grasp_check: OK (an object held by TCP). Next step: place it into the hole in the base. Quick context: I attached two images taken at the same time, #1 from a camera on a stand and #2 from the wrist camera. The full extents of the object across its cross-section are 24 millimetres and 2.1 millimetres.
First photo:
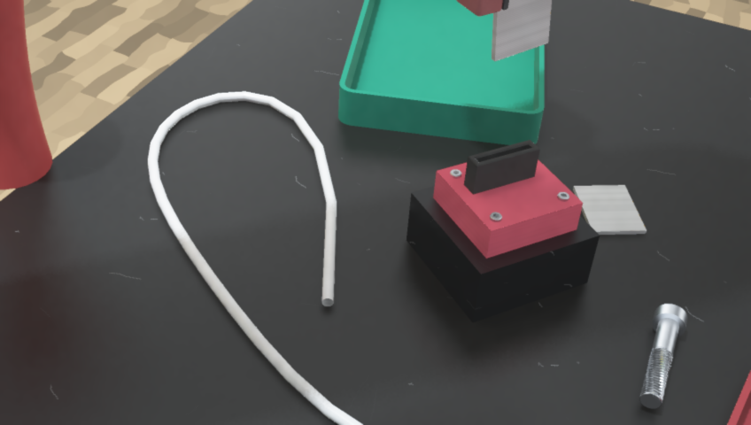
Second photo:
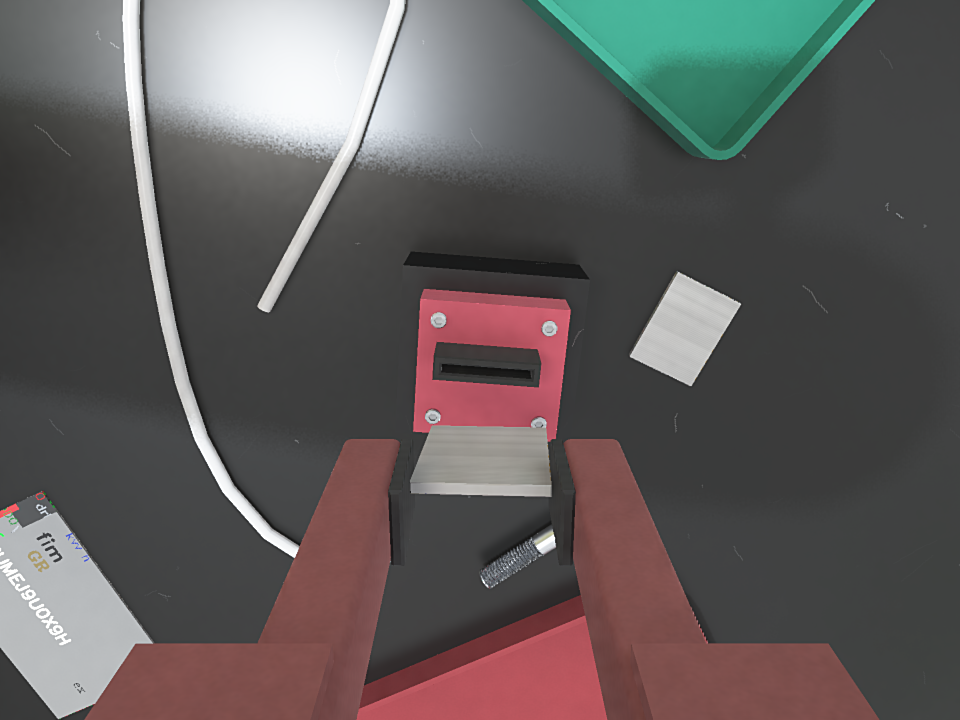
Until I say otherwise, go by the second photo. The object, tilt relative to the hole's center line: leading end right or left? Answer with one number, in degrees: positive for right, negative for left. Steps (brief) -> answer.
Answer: Leading end at (488, 430)
30 mm back along its center line: (480, 485)
If it were straight, that would be at (490, 498)
The difference has a component of 9.2 px left
At about 5.82 px/mm, that's 9.2 / 5.82 = 1.6 mm
Its rear end leans asin(1.6 / 30) = 3° that way, so its leading end points right
Answer: 3
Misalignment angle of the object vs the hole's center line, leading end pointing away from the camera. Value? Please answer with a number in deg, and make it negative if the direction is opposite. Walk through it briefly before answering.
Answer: If it were straight, the object would be seen about 23° from end-on
It's seen about 18° from end-on
Its rear end leans 23 - 18 = 5° toward the camera, so its leading end points away from the camera
Answer: 5
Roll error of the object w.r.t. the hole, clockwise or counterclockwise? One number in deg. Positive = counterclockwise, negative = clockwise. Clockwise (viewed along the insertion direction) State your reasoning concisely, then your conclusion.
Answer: Across its leading end, its midline runs from (432, 429) to (546, 432)
Matched to the hole, that would run from (432, 425) to (545, 436)
So it's rolled about 4° counterclockwise
Answer: 4
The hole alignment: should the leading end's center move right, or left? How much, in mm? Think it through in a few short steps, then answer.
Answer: Leading end at (488, 430), hole at (486, 372)
Gap along the axis ≈ 43.3 mm
Pushed straight in, it lands at (487, 367)
Its miss has a component of 0.8 px right
Scale that way ≈ 3.76 px/mm
Offset = 0.8 / 3.76 = 0.2 mm
Answer: Left, 0.2 mm
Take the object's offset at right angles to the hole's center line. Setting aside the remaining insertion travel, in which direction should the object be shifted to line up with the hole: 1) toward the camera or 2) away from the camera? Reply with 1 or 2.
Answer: 2
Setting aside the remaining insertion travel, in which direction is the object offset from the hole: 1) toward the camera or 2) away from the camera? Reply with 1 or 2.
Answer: 1
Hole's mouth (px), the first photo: (504, 152)
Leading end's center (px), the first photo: (520, 51)
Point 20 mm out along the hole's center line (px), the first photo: (512, 108)
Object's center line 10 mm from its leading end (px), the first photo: (521, 25)
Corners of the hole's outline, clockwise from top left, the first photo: (475, 157), (528, 143), (532, 146), (479, 161)
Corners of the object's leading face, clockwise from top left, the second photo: (432, 425), (546, 427), (545, 436), (432, 434)
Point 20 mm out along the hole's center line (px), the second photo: (487, 398)
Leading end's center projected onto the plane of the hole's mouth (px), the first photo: (503, 150)
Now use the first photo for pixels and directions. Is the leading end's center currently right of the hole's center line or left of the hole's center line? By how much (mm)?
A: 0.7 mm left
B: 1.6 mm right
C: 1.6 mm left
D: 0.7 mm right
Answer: A
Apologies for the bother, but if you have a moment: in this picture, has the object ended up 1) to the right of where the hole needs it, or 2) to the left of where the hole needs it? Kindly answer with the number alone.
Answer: 2
